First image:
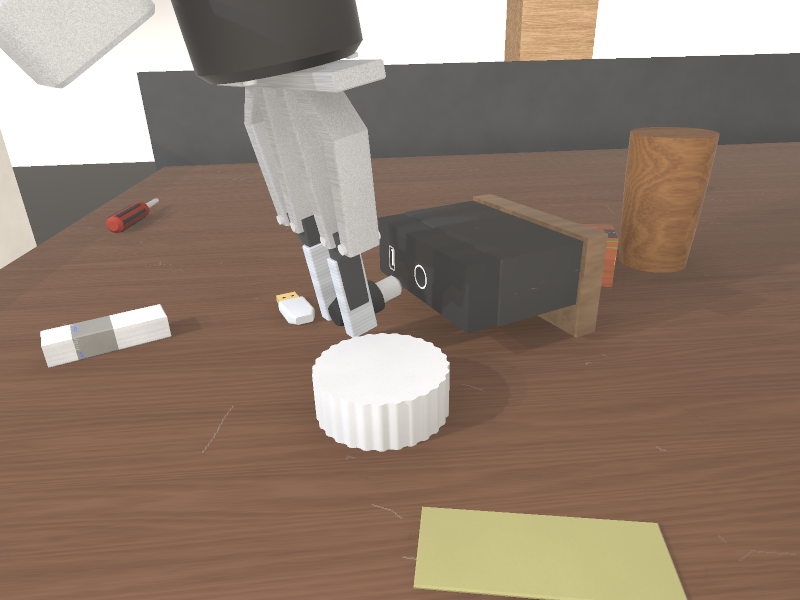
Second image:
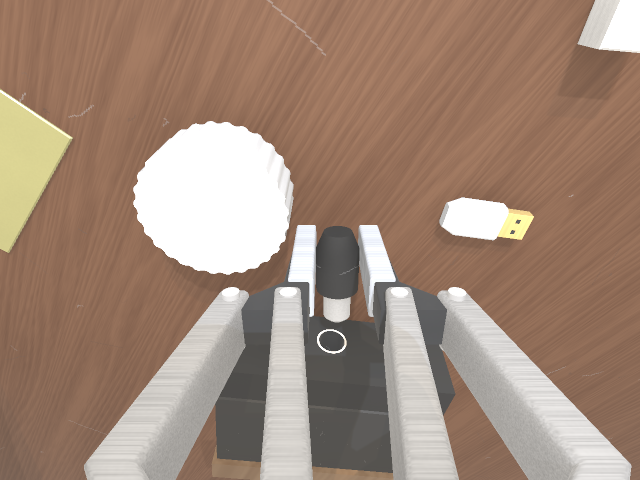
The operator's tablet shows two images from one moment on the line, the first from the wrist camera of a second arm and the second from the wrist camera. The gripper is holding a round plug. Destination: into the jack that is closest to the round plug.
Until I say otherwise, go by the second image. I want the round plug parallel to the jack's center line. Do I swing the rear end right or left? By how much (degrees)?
right, 10°
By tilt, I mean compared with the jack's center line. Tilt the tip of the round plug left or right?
Left
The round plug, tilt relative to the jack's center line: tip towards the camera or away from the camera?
towards
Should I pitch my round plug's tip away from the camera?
Yes.
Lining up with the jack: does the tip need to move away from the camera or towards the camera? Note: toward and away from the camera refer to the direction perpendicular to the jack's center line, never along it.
towards
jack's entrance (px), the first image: [420, 276]
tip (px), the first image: [397, 284]
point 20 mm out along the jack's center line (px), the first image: [386, 284]
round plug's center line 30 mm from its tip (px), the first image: [348, 308]
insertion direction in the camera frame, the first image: [0.89, -0.21, 0.41]
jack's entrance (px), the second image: [331, 340]
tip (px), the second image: [336, 316]
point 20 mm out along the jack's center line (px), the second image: [339, 307]
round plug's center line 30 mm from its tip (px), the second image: [337, 251]
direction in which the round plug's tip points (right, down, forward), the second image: [0.00, 0.92, 0.40]
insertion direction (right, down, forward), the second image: [-0.14, 0.82, 0.55]
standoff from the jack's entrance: 13.7 mm
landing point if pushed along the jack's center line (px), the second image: [331, 338]
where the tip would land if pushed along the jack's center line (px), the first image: [420, 278]
